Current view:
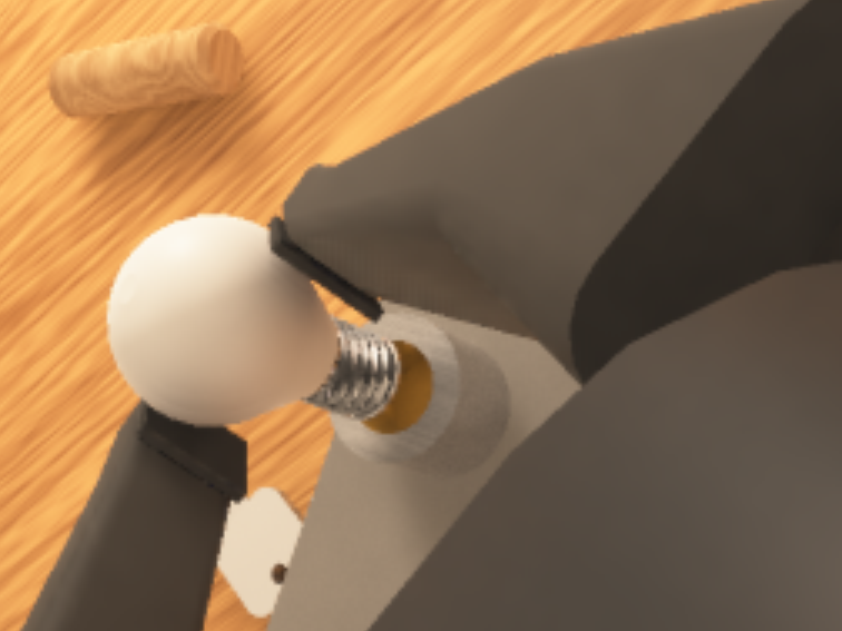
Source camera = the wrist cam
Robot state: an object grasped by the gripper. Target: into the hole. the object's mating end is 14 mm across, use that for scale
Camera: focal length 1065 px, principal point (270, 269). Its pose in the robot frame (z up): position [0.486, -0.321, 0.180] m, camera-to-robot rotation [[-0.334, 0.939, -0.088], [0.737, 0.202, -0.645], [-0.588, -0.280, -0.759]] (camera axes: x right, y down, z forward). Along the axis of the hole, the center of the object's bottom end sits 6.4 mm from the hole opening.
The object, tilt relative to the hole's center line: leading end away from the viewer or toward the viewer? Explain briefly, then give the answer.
If it were straight, the object would be seen about 33° from end-on
It's seen about 47° from end-on
Its back end leans 47 - 33 = 14° away from the viewer, so its leading end points toward the viewer
=> toward
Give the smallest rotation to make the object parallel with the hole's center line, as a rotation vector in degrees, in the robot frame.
[-14, 0, 0]
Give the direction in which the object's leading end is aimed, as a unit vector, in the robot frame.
[0.00, 0.24, -0.97]
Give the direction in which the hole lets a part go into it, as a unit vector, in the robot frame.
[0.00, 0.00, -1.00]
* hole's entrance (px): (390, 386)
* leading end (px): (370, 378)
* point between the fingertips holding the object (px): (257, 335)
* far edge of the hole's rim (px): (354, 372)
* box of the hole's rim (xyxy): [350, 340, 433, 433]
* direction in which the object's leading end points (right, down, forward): [0.75, 0.32, 0.58]
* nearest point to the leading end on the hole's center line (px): (370, 378)
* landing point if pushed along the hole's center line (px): (390, 386)
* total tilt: 14 degrees
